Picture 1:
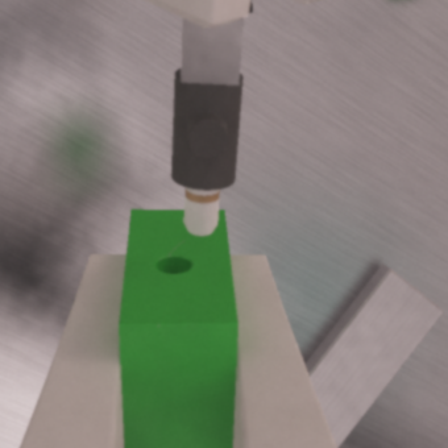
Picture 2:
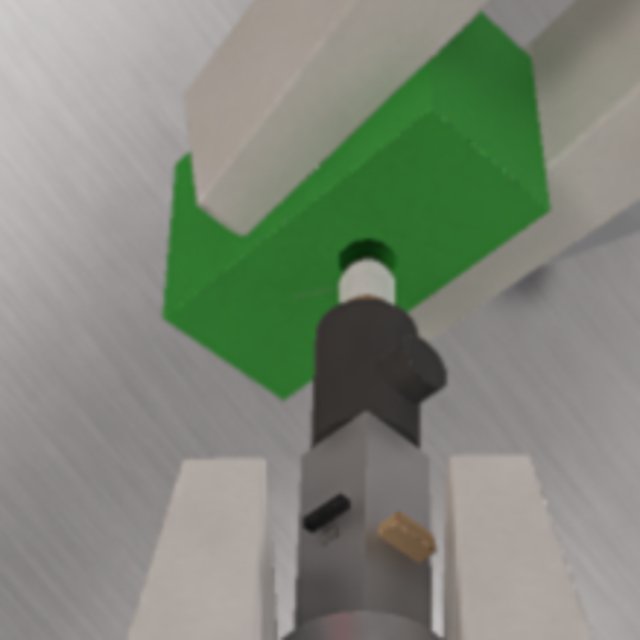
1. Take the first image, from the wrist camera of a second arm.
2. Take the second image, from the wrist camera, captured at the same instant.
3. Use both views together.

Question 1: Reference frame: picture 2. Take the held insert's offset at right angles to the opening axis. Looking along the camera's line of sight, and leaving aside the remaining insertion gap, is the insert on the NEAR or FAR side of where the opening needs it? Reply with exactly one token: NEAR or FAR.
NEAR

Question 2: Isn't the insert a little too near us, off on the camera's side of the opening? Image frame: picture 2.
Yes

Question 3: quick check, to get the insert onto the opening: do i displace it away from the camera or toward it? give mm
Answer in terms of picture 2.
away from the camera, 4 mm

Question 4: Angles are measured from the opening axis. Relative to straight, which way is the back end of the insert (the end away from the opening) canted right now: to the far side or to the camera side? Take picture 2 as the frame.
Camera side
